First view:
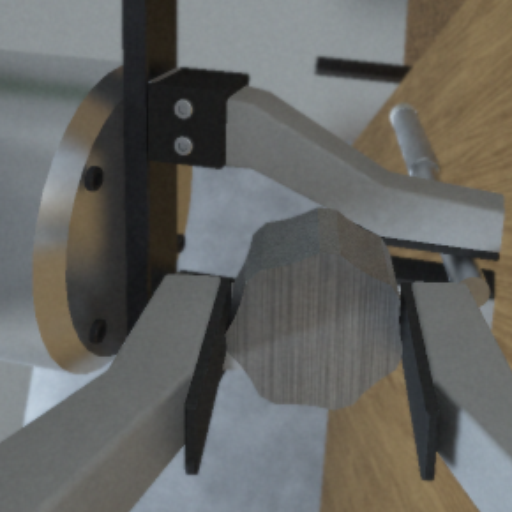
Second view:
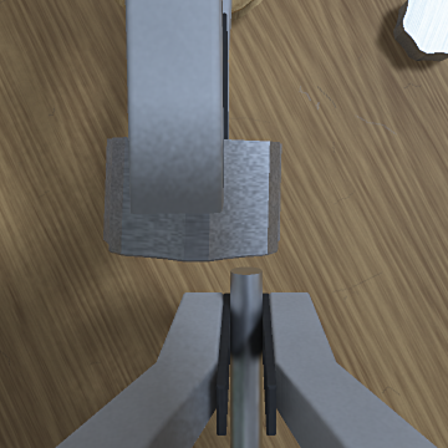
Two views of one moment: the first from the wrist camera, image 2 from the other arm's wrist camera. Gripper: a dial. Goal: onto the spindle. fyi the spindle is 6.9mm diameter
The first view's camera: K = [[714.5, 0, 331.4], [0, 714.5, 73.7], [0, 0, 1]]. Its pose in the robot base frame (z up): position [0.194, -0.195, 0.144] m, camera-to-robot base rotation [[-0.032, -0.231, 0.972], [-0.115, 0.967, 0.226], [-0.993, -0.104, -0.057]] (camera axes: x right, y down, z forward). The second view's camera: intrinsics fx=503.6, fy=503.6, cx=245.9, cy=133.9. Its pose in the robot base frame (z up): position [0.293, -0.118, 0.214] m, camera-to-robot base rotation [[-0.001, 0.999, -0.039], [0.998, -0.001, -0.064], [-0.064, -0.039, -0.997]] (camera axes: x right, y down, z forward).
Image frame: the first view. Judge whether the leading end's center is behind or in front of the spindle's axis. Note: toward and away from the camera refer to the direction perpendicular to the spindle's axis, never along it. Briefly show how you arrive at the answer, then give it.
The first view: leading end at x=315, y=279, spindle at x=472, y=293
The second view: leading end at x=193, y=243, spindle at x=246, y=270
Let g be the gap along the axis, d the offset away from the first view's camera, and s the offset to the right in the first view
s ≈ -27.9 mm
In the first view it looks -10.8 mm out along the axis: 0.53 g + 0.83 d + 0.15 s = -10.8
In the second view it looks 4.1 mm out along the axis: 0.97 g + 0.06 d + 0.23 s = 4.1
Solving: g = 11.8 mm, d = -15.5 mm
Final answer: In front
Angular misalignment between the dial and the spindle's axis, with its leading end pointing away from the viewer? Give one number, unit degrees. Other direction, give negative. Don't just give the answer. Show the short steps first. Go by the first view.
Leading end at x=315, y=279
10 mm back along its center line: x=316, y=312
If it were straight, that would be at x=314, y=311
The difference has a component of 1.7 px away from the viewer
At about 5.58 px/mm, that's 1.7 / 5.58 = 0.3 mm
Its rear end leans asin(0.3 / 10) = 2° that way, so its leading end points toward the viewer
Final answer: -2
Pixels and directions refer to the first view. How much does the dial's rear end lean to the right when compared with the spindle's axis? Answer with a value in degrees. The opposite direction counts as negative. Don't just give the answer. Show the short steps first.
Leading end at x=315, y=279
10 mm back along its center line: x=316, y=312
If it were straight, that would be at x=314, y=311
The difference has a component of 1.1 px to the right
At about 6.17 px/mm, that's 1.1 / 6.17 = 0.2 mm
Its rear end leans asin(0.2 / 10) = 1° that way, so its leading end points to the left
Final answer: 1
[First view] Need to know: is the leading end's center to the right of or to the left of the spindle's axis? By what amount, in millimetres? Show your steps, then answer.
Leading end at x=315, y=279, spindle at x=472, y=293
Gap along the axis ≈ 11.9 mm
Pushed straight on, it lands at x=315, y=248
Its miss has a component of 144.6 px to the left
Scale that way ≈ 5.18 px/mm
Offset = 144.6 / 5.18 = 27.9 mm
Final answer: Left, 27.9 mm
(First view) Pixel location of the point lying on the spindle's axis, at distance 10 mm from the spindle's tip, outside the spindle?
x=483, y=322
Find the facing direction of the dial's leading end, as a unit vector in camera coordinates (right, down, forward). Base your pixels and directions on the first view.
[-0.04, -0.25, 0.97]
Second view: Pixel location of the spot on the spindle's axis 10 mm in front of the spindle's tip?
x=246, y=224
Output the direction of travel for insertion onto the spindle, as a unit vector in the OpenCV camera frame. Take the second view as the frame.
[0.00, 1.00, -0.02]
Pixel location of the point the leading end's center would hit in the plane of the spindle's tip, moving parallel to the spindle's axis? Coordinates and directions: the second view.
x=193, y=320
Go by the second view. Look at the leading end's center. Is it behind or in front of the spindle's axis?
In front
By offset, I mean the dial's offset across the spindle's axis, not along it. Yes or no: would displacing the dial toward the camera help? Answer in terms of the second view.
No
